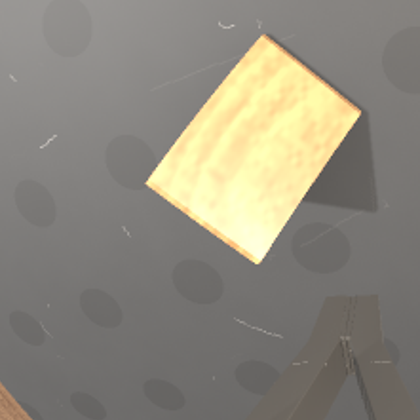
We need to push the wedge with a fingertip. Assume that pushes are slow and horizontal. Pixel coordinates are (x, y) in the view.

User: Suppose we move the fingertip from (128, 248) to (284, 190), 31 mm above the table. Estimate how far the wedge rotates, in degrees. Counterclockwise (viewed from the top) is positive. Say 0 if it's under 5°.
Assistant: 44
